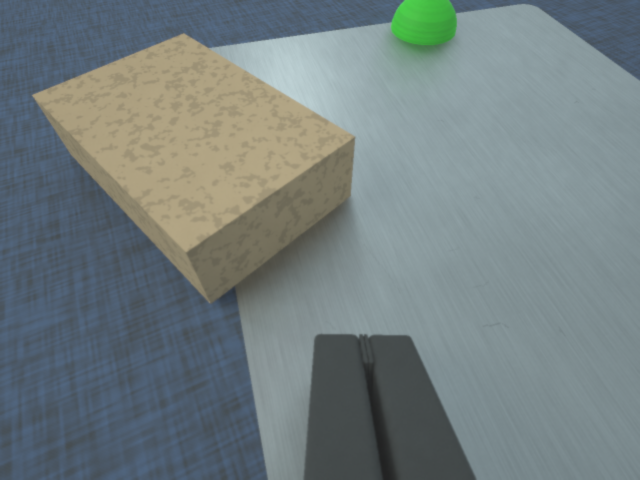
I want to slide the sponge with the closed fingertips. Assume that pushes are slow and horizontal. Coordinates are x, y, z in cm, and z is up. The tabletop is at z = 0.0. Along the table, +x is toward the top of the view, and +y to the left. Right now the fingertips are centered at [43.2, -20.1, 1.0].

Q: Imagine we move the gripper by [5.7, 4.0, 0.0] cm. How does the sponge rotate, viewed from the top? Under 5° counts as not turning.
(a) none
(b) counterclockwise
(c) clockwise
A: a

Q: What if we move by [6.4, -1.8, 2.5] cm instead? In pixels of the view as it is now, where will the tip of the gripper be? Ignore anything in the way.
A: [410, 147]

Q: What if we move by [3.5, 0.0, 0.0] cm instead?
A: [355, 267]
